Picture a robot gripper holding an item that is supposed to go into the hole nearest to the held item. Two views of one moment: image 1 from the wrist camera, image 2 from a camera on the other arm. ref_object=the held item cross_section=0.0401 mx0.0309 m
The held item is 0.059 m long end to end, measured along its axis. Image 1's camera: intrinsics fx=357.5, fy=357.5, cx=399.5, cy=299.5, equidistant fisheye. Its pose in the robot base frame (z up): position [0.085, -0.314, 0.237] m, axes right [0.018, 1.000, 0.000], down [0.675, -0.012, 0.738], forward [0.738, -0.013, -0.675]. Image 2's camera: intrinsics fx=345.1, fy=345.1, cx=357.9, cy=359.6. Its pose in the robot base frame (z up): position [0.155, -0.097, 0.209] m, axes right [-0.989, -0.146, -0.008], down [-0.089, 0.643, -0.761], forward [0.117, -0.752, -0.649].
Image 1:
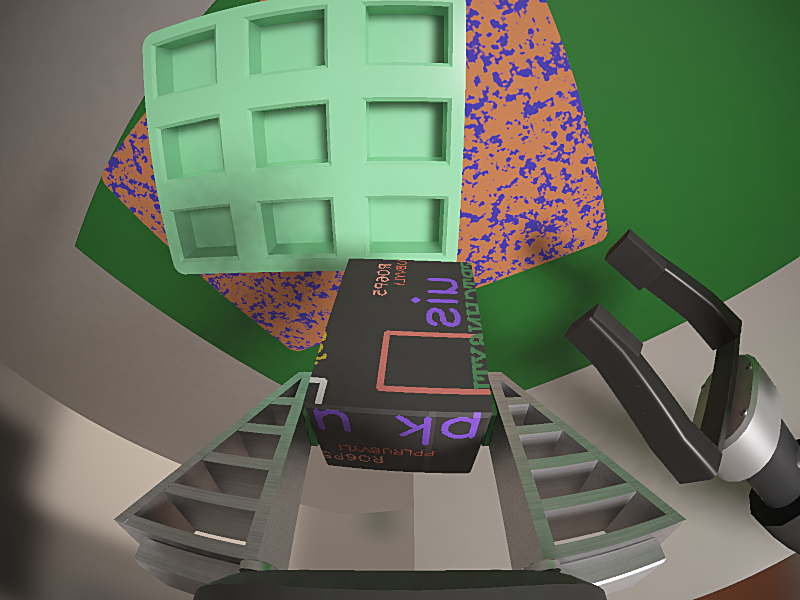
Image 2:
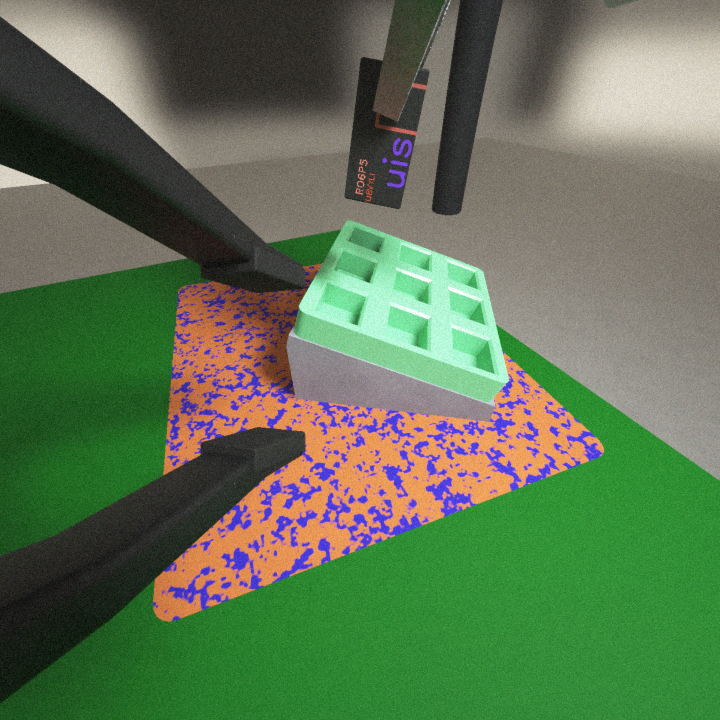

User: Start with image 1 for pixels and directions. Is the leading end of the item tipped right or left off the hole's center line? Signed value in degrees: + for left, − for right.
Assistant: -4

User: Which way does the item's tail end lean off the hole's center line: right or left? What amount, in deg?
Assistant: left, 4°

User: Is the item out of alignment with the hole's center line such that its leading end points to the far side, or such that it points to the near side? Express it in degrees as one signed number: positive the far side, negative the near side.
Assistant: -9

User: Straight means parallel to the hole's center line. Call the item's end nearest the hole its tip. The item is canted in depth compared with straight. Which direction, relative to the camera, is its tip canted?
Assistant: Toward the camera
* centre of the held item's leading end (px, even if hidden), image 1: [409, 295]
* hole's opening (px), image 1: [406, 227]
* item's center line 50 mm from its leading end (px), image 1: [399, 418]
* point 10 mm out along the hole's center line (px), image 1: [406, 233]
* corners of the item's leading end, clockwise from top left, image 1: [352, 259], [468, 263], [459, 328], [358, 324]
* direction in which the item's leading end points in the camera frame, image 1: [0.07, -0.63, 0.78]
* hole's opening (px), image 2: [342, 301]
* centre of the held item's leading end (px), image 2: [375, 196]
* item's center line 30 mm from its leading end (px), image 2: [386, 136]
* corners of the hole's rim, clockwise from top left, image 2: [328, 280], [366, 294], [358, 324], [314, 308]
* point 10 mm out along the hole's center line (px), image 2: [346, 289]
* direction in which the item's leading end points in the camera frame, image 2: [-0.15, 0.78, 0.61]
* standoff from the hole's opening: 76.2 mm
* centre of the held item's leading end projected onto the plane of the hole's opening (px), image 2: [342, 301]
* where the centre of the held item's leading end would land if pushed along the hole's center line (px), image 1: [406, 227]
